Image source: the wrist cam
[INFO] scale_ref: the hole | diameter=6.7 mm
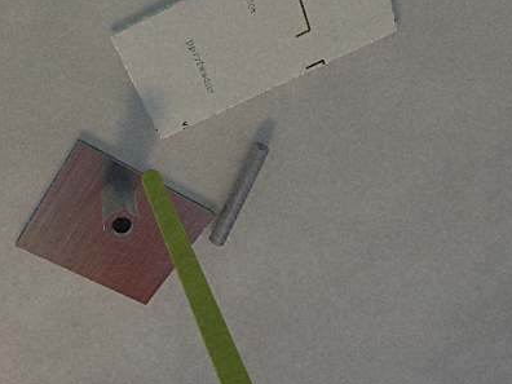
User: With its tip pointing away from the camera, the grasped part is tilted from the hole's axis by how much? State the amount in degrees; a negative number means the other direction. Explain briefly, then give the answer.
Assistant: Tip at (150, 178)
50 mm back along its center line: (185, 262)
If it were straight, that would be at (166, 263)
The difference has a component of 1.9 px away from the camera
At about 3.04 px/mm, that's 1.9 / 3.04 = 0.6 mm
Its back end leans asin(0.6 / 50) = 1° that way, so its tip points toward the camera
So: -1
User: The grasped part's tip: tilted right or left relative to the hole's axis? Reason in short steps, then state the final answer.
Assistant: Tip at (150, 178)
50 mm back along its center line: (185, 262)
If it were straight, that would be at (166, 263)
The difference has a component of 19.4 px right
At about 3.69 px/mm, that's 19.4 / 3.69 = 5.3 mm
Its back end leans asin(5.3 / 50) = 6° that way, so its tip points left
So: Left
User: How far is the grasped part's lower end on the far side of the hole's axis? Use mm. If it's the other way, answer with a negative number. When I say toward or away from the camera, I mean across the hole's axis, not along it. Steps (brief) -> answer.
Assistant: Tip at (150, 178), hole at (121, 226)
Gap along the axis ≈ 9.8 mm
Pushed straight in, it lands at (148, 164)
Its miss has a component of 57.6 px toward the camera
Scale that way ≈ 2.53 px/mm
Offset = 57.6 / 2.53 = 22.8 mm
So: -22.8
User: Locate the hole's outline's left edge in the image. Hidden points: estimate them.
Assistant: (112, 227)
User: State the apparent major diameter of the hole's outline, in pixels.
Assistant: 19
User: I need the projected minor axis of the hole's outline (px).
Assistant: 16
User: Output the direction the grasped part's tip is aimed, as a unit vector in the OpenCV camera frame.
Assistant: [-0.20, -0.58, 0.79]
